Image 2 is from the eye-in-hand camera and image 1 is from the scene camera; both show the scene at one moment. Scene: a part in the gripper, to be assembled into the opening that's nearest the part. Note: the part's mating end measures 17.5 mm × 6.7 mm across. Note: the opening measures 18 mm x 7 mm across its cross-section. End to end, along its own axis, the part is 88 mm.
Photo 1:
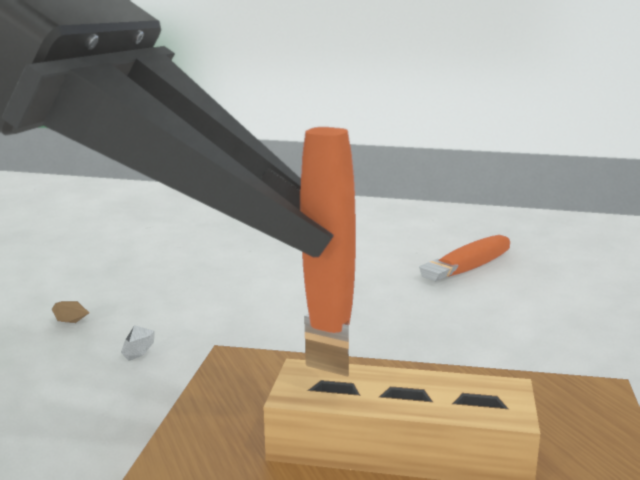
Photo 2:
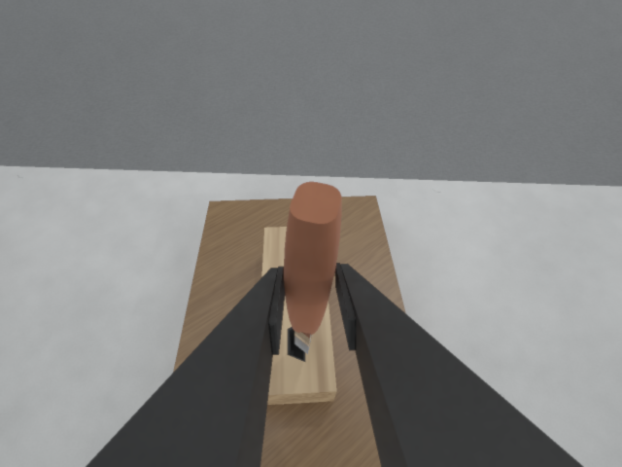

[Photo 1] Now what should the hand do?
Swing the part's rear end 2° farther from the camera, pivoting on its leading end. Twist it 17° counterclockwise, as seen from its rear end. Shift the part 1.6 mm right and 4.4 mm farther from the camera. Then slide it straight in.
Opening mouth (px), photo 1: [335, 387]
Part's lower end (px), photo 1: [331, 367]
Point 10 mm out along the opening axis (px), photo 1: [335, 363]
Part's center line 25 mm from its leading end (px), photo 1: [329, 306]
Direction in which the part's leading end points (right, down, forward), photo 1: [0.02, 0.93, 0.37]
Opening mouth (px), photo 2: [296, 341]
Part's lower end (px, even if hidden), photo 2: [305, 334]
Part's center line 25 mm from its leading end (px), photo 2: [307, 311]
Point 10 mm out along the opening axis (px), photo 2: [295, 333]
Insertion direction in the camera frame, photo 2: [0.00, 0.62, 0.79]
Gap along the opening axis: 11.1 mm
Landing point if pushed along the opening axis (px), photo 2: [305, 342]
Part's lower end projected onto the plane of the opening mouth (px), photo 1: [331, 393]
